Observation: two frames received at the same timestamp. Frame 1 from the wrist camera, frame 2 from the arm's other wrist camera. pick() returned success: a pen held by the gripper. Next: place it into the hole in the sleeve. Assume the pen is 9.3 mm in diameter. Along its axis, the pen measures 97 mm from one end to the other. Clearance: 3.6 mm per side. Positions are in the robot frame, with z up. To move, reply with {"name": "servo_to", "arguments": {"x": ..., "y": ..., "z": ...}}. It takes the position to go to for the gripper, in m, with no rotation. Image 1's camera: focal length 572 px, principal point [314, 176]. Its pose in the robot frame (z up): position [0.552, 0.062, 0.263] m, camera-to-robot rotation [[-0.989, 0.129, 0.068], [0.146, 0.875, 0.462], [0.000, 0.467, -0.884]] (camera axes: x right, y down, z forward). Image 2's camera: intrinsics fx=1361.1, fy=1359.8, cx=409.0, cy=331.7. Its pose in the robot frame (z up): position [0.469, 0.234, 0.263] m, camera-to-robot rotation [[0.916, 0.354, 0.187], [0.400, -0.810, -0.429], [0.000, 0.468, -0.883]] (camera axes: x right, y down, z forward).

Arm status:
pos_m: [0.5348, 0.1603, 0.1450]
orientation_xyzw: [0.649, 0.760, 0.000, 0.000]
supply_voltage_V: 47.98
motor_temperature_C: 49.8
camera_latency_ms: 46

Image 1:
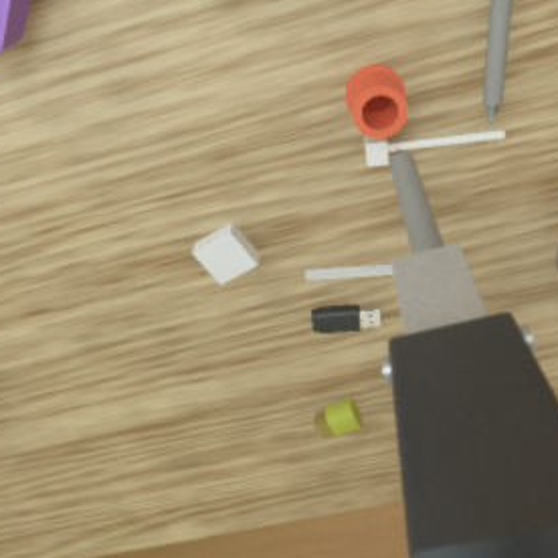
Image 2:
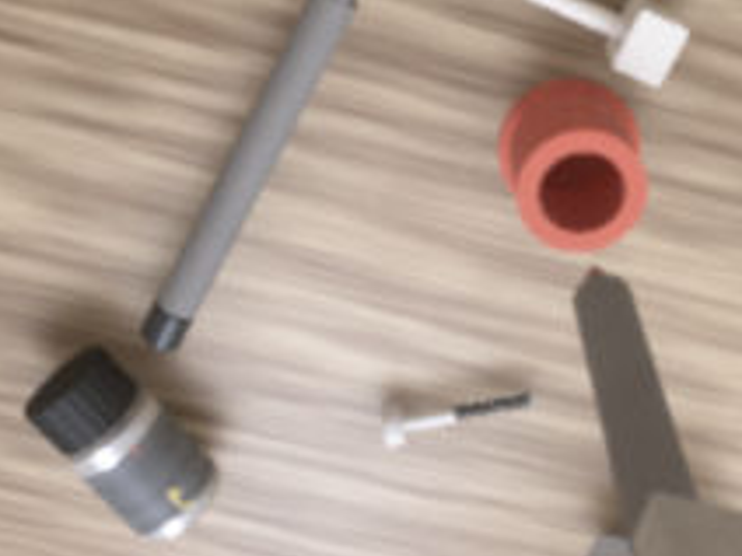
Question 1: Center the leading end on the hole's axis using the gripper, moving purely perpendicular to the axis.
{"name": "servo_to", "arguments": {"x": 0.5379, "y": 0.1593, "z": 0.1450}}

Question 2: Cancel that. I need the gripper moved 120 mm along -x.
{"name": "servo_to", "arguments": {"x": 0.4148, "y": 0.1603, "z": 0.1450}}
